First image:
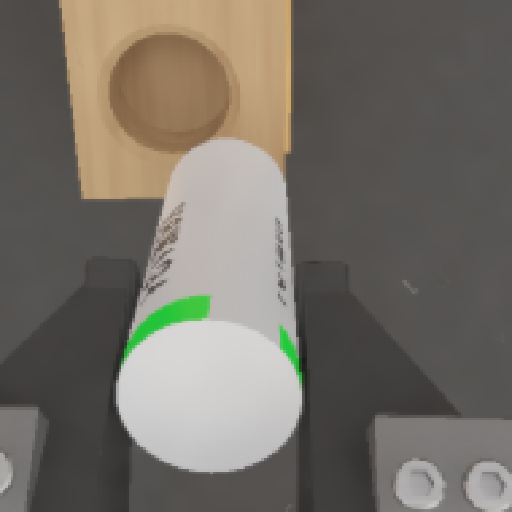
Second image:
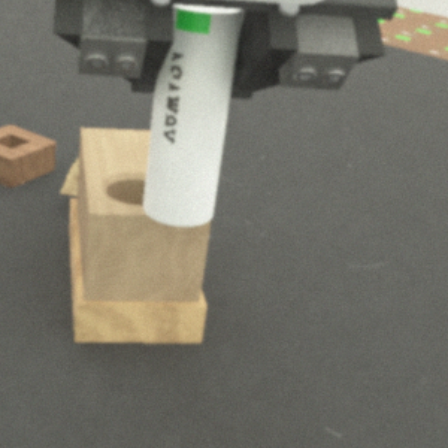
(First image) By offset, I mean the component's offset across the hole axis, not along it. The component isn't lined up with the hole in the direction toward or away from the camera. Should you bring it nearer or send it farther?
Nearer

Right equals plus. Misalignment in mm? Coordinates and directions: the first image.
15.2 mm

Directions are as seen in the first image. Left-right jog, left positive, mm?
15.2 mm
